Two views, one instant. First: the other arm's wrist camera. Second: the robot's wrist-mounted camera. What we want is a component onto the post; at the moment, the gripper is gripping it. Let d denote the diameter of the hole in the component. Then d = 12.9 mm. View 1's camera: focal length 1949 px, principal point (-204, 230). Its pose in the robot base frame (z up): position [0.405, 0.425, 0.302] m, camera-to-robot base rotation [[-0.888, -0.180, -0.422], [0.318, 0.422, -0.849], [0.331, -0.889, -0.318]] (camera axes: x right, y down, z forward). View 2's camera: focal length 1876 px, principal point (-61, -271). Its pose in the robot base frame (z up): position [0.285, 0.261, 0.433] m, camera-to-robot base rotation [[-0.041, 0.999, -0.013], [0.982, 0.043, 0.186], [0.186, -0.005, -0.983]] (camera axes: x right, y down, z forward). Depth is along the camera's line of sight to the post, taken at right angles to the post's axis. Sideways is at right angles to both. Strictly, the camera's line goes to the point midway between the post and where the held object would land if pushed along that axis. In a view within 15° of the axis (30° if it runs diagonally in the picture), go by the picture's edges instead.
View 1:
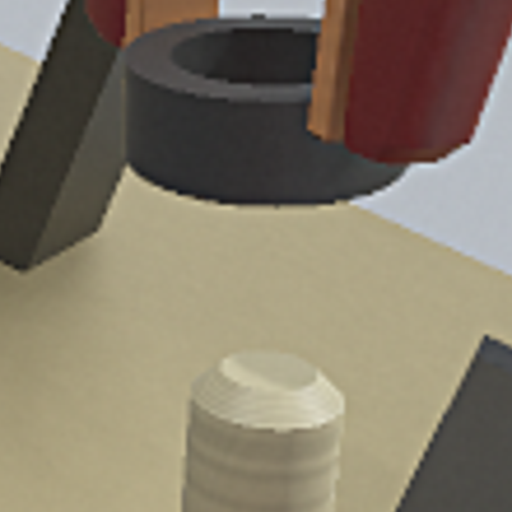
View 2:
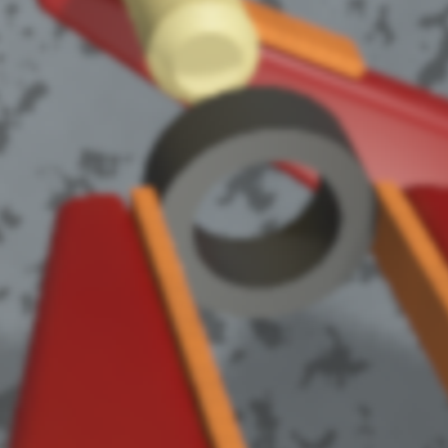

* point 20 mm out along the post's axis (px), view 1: (293, 103)
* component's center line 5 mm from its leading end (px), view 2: (261, 210)
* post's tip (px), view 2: (208, 63)
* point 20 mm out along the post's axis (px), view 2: (256, 174)
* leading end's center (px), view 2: (247, 176)
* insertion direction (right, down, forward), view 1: [0.00, 0.93, 0.36]
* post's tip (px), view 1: (268, 370)
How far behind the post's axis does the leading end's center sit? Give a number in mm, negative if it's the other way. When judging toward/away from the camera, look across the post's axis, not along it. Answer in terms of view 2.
2.2
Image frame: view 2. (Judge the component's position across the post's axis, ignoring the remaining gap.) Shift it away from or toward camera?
Toward
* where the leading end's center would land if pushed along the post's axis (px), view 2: (208, 84)
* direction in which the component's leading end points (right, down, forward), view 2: [-0.08, -0.36, 0.93]
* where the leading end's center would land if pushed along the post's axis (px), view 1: (243, 376)
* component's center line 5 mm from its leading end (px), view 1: (266, 87)
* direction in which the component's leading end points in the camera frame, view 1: [0.05, 0.92, 0.38]
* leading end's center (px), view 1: (263, 157)
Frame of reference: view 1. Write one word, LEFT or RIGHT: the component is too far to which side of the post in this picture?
LEFT
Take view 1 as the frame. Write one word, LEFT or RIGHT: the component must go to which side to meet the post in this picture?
RIGHT
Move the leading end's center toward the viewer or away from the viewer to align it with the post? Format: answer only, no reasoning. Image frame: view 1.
away
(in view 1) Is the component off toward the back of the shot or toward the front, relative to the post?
Toward the front
